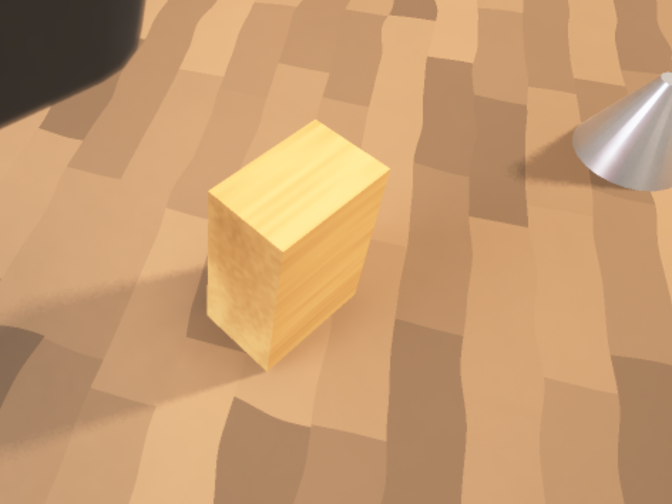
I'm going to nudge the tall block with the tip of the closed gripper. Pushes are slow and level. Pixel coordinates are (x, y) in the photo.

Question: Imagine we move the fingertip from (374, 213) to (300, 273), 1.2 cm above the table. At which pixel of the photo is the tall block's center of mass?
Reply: (290, 248)

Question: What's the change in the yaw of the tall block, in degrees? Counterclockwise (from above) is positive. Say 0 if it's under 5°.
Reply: 0
